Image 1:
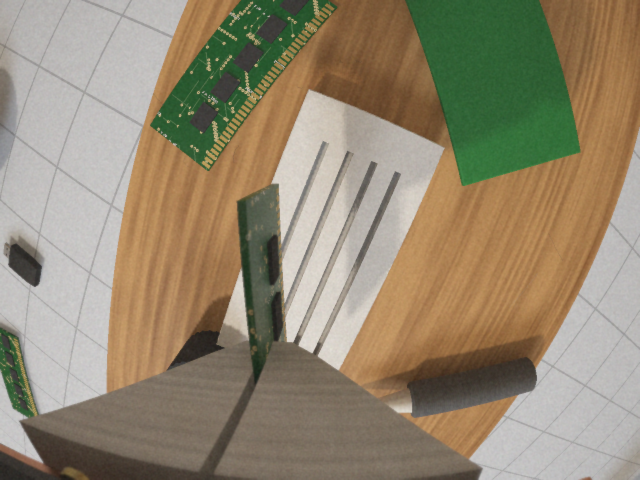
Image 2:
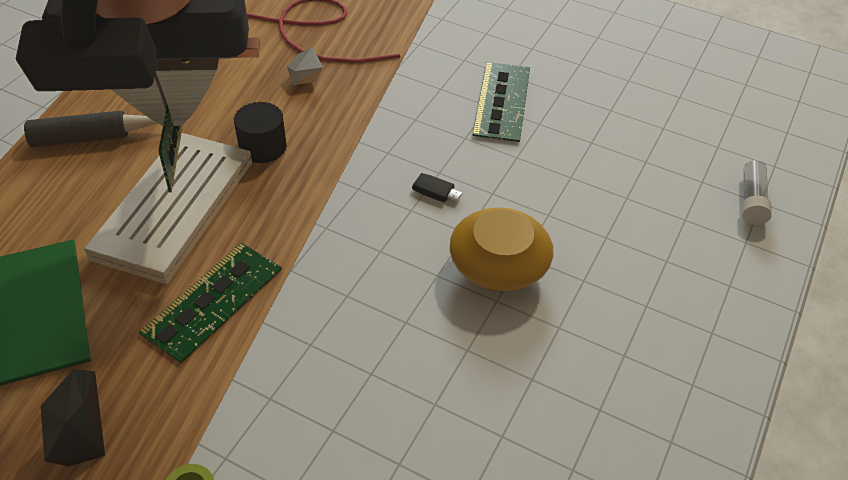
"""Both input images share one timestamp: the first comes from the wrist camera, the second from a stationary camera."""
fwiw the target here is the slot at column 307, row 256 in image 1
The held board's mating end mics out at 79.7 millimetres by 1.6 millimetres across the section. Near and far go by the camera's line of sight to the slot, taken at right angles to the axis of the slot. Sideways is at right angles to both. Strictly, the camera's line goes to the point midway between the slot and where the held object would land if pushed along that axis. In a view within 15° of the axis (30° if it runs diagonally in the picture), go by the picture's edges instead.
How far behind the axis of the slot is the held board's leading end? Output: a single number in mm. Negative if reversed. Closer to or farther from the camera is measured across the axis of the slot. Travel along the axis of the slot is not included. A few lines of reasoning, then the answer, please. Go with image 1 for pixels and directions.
Image 1: leading end at (283, 326), slot at (307, 256)
Image 2: leading end at (178, 142), slot at (179, 196)
Let g be the gap along the axis, d the offset away from image 1's camera, and s the offset to the right in image 1
s ≈ -2.0 mm
In image 1 it looks 20.8 mm out along the axis: 0.31 g + 0.95 d + 0.02 s = 20.8
In image 2 it looks 30.1 mm out along the axis: 0.72 g + 0.59 d + 0.37 s = 30.1
Solving: g = 33.9 mm, d = 10.9 mm
Final answer: 10.9
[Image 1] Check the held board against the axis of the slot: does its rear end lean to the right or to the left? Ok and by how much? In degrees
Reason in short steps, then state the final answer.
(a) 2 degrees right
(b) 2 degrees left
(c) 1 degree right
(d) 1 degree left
Leading end at (283, 326)
10 mm back along its center line: (277, 344)
If it were straight, that would be at (278, 345)
The difference has a component of 1.1 px to the left
At about 3.9 px/mm, that's 1.1 / 3.9 = 0.3 mm
Its rear end leans asin(0.3 / 10) = 2° that way, so its leading end points to the right
Final answer: b
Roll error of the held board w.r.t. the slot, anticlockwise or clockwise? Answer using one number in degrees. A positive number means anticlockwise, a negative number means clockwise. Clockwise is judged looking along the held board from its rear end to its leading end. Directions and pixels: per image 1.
23
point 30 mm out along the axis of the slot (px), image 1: (299, 289)
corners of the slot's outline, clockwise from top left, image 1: (346, 153), (352, 156), (275, 343), (269, 341)
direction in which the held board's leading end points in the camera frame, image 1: [0.05, -0.23, 0.97]
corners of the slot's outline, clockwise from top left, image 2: (209, 153), (212, 154), (147, 242), (143, 241)
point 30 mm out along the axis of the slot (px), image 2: (169, 160)
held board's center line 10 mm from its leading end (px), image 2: (175, 130)
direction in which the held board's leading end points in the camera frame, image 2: [-0.05, 0.65, 0.76]
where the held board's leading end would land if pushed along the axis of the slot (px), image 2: (189, 184)
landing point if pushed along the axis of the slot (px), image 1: (295, 281)
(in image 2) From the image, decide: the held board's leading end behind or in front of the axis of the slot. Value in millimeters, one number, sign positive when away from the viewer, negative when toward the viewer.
8.0
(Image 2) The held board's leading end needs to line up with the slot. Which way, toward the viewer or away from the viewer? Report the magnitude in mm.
toward, 8.0 mm
